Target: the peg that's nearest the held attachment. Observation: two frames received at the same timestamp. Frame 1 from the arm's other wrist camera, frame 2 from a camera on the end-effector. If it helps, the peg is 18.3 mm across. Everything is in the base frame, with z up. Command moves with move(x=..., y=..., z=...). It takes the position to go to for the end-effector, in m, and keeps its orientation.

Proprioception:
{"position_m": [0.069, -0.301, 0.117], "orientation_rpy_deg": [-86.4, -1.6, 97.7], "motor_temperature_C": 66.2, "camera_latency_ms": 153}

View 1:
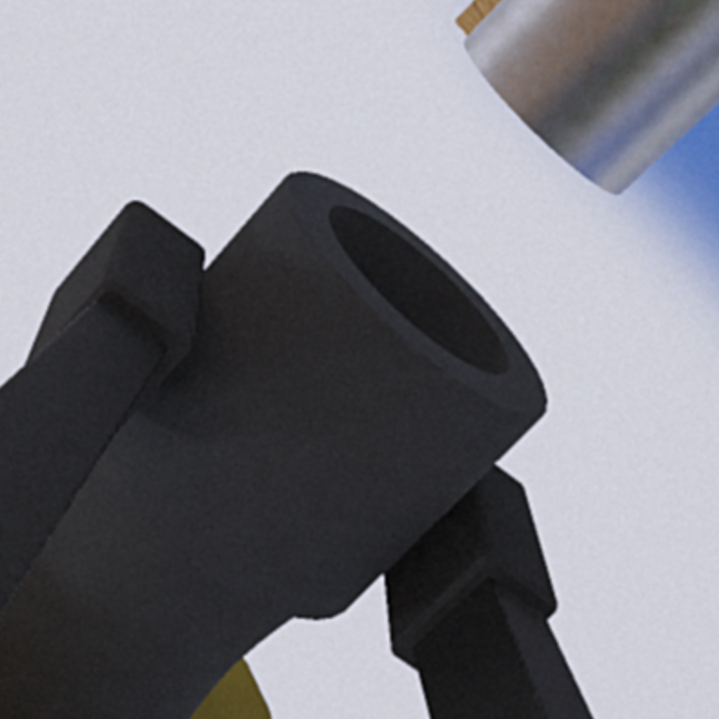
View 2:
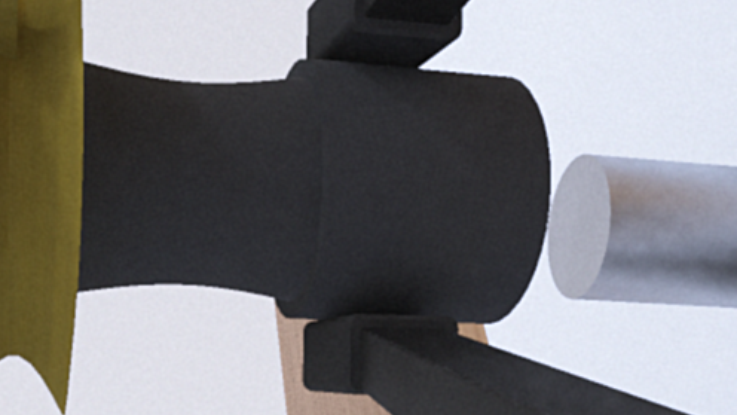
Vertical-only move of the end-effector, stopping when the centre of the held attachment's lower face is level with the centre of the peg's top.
move(x=0.069, y=-0.301, z=0.102)
